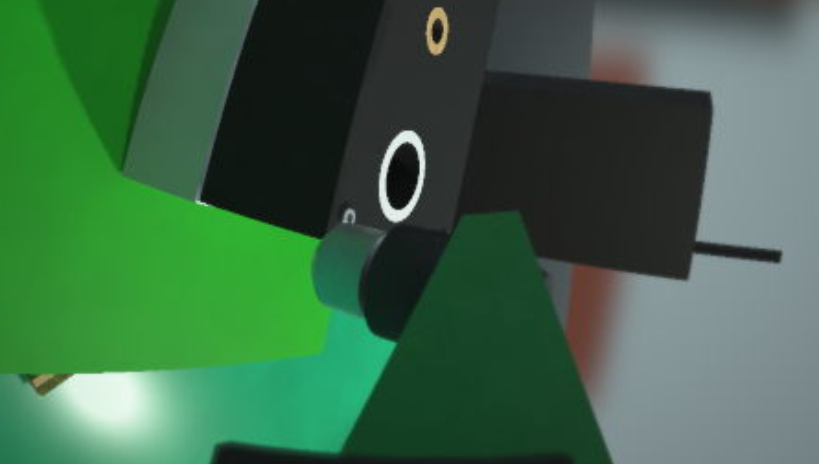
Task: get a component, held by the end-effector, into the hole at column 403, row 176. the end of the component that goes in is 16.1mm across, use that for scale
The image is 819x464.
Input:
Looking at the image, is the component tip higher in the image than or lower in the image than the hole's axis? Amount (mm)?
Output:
21 mm lower
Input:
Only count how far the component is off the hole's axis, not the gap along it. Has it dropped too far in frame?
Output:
Yes
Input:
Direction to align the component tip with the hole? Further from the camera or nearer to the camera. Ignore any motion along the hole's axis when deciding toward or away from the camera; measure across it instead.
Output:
further
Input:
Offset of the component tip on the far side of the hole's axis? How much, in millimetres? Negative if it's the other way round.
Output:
-34
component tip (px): (329, 262)
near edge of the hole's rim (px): (387, 170)
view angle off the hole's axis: 62.1°
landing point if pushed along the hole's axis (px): (301, 253)
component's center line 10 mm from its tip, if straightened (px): (375, 275)
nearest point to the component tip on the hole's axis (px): (428, 180)
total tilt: 0.0°
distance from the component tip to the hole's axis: 40 mm
